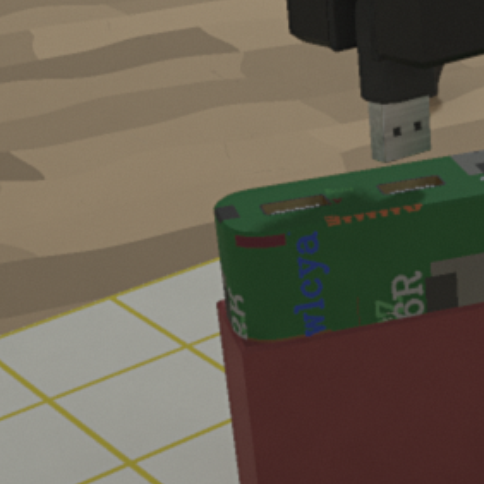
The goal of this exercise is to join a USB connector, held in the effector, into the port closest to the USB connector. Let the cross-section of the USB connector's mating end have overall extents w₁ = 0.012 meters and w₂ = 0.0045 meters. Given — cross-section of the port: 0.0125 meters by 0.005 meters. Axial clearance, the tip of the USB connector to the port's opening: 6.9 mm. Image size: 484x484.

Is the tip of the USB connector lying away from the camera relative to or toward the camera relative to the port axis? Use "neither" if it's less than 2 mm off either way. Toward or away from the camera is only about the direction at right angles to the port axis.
neither
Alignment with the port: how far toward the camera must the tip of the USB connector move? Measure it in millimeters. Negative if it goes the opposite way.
-1.0
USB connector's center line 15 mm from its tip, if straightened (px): (397, 82)
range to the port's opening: 31.7 cm
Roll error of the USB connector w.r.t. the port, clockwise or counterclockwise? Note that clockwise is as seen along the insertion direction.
counterclockwise
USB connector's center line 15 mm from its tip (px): (397, 80)
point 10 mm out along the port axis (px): (408, 137)
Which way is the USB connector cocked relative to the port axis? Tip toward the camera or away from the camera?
toward
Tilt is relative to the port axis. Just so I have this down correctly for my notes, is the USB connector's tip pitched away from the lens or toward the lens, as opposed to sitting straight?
Toward
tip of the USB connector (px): (401, 154)
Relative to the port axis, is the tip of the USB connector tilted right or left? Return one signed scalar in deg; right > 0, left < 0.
0
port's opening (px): (411, 184)
